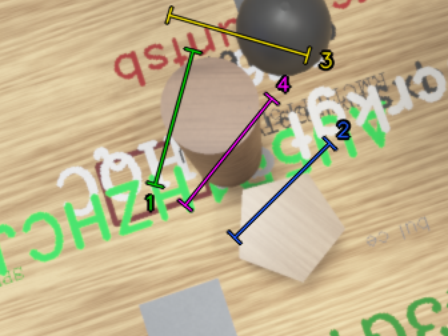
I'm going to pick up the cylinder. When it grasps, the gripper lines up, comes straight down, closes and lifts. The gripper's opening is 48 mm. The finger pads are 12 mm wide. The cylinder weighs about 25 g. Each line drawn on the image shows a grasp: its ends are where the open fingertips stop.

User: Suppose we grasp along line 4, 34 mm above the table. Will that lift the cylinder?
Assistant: Yes.
